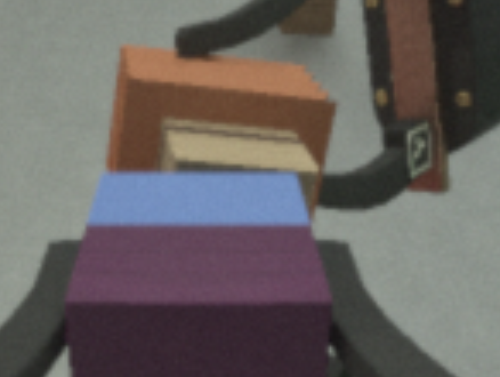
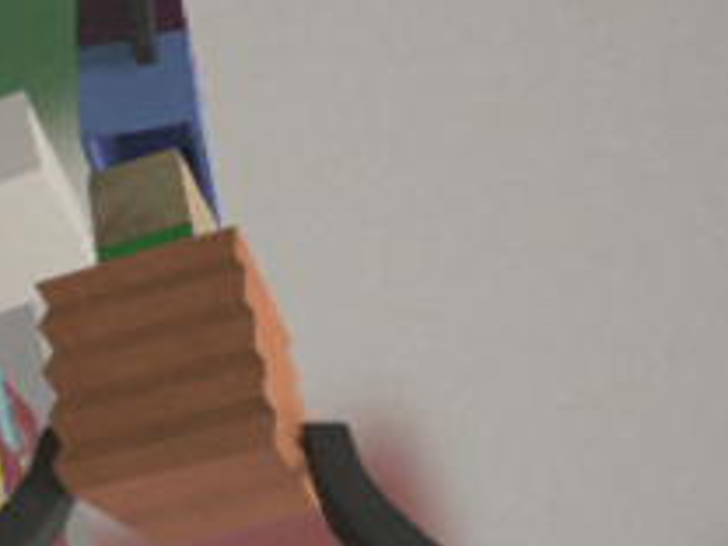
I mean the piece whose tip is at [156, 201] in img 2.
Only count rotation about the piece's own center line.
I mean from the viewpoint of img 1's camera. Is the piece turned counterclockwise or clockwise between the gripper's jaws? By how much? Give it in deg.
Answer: 15° clockwise
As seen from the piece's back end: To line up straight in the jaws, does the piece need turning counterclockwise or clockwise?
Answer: clockwise
